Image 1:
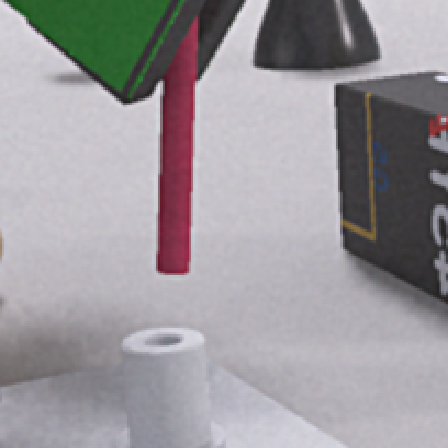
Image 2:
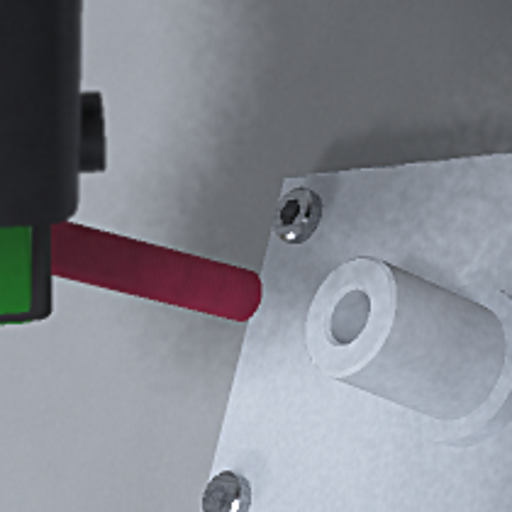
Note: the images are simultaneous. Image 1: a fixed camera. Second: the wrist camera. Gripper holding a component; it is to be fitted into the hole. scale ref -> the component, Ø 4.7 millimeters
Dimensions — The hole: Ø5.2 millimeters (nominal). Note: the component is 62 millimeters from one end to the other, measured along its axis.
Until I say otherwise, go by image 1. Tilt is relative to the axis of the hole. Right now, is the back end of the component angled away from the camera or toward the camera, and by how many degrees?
Away from the camera, 3 degrees
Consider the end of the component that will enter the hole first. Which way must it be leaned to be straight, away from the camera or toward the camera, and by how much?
Away from the camera, 3°
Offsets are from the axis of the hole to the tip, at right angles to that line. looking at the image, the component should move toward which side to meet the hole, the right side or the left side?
the left side
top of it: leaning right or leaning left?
right
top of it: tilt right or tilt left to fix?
left
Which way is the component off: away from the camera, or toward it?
toward
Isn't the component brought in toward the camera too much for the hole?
Yes
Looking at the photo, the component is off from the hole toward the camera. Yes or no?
Yes
